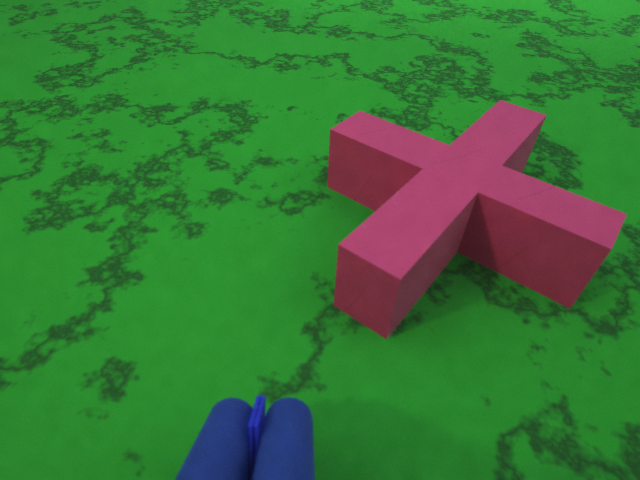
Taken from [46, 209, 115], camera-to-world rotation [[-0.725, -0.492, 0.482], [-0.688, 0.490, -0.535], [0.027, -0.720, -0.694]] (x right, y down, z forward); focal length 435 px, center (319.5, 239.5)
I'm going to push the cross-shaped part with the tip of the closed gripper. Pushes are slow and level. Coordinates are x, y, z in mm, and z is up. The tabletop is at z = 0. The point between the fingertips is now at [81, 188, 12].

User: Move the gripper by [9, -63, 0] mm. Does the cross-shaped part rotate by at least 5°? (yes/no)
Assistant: no
